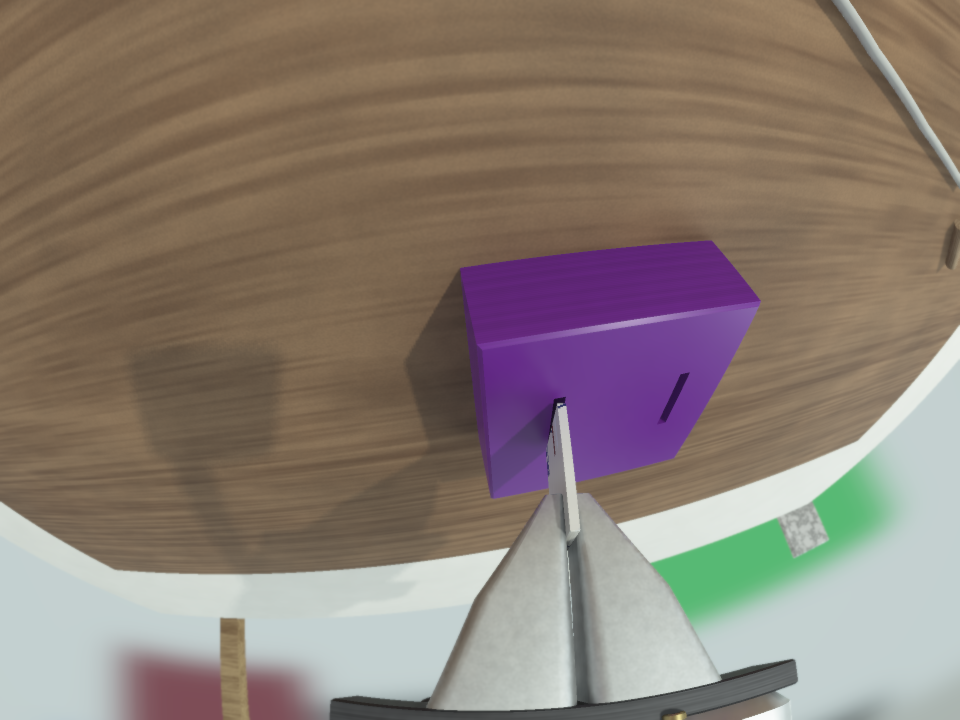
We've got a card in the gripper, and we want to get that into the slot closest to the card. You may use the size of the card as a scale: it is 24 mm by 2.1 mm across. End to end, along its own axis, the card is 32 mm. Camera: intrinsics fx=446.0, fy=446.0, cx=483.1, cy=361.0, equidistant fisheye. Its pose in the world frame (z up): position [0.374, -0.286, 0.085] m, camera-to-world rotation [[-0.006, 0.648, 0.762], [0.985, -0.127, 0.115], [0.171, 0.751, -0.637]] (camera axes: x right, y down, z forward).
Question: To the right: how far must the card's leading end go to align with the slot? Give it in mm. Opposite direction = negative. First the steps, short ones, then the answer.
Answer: Leading end at [555, 428], slot at [555, 424]
Gap along the axis ≈ 1.7 mm
Pushed straight in, it lands at [553, 423]
Its miss has a component of 1.8 px to the left
Scale that way ≈ 3.77 px/mm
Offset = 1.8 / 3.77 = 0.5 mm
Answer: 0.5

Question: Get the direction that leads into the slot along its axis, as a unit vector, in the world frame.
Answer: [0.00, 0.00, -1.00]

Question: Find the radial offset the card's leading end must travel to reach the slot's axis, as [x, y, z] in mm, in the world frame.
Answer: [1.0, 0.8, 0.0]

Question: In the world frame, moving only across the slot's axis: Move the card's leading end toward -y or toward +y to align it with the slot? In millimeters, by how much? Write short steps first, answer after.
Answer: Move to the right ≈ 0.5 mm, along [-0.29, 0.96, 0.00]
Move further from the camera ≈ 1.1 mm, along [0.96, 0.29, 0.00]
y: 0.5 × 0.96 + 1.1 × 0.29 = 0.8 mm
Answer: +y, 0.8 mm

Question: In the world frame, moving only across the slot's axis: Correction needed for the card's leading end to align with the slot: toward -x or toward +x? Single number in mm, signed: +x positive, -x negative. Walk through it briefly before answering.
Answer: Move to the right ≈ 0.5 mm, along [-0.29, 0.96, 0.00]
Move further from the camera ≈ 1.1 mm, along [0.96, 0.29, 0.00]
x: 0.5 × -0.29 + 1.1 × 0.96 = 0.9 mm
Answer: 0.9

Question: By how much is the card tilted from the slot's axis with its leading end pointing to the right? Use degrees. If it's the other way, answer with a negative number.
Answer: 10

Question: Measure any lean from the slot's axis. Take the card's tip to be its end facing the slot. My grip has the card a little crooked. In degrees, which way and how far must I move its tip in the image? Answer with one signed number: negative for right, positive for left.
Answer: 10°

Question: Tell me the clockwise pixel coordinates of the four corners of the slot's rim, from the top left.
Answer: [553, 398], [565, 396], [557, 446], [546, 448]

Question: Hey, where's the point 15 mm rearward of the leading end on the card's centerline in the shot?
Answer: [560, 480]

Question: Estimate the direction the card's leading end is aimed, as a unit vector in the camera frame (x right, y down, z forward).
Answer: [0.00, -0.77, 0.64]

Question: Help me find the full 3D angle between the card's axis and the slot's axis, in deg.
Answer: 10°
